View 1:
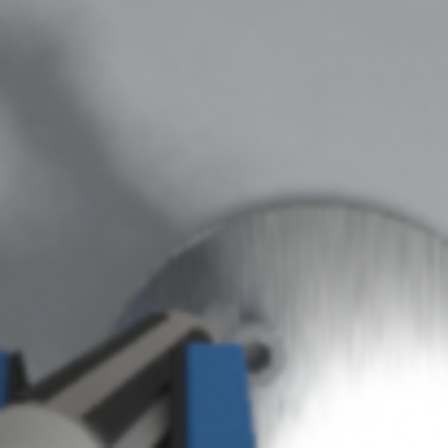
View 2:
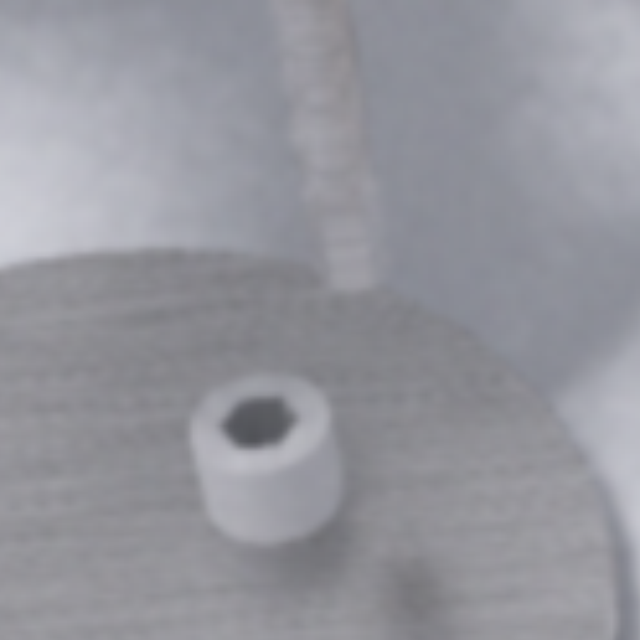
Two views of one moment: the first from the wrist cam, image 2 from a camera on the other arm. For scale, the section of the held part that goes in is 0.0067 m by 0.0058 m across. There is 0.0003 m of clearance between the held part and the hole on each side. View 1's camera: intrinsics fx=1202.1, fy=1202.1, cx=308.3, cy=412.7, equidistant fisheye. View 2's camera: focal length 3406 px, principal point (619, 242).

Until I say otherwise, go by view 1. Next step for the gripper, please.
Swing the held part's rear end 8° to the right, pivoting on its tip. Move the held part 6.0 mm to the right and 9.8 mm toward the bottom of the picture. Then slide it straight in.
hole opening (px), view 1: (255, 357)
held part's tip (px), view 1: (225, 315)
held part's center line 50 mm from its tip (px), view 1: (179, 355)
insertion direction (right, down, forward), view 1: [-0.08, -0.20, 0.98]
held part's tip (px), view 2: (354, 276)
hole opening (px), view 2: (259, 422)
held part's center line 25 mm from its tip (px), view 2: (314, 28)
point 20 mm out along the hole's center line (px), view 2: (222, 255)
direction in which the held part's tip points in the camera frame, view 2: [0.09, 0.83, 0.55]
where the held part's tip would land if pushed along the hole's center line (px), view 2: (370, 365)
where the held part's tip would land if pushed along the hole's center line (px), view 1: (224, 309)
